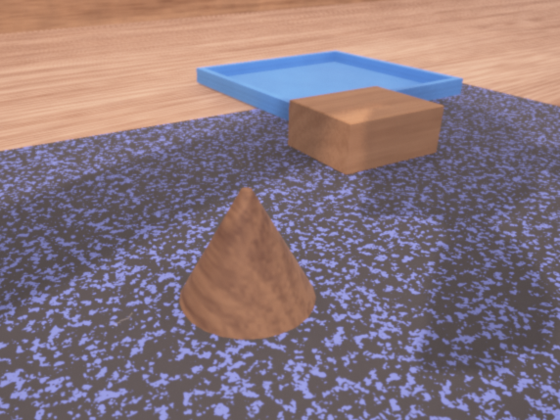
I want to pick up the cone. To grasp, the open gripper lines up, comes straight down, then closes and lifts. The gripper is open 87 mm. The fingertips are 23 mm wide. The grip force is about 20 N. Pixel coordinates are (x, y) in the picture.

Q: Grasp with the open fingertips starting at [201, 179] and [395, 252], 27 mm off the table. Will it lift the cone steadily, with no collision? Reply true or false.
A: false
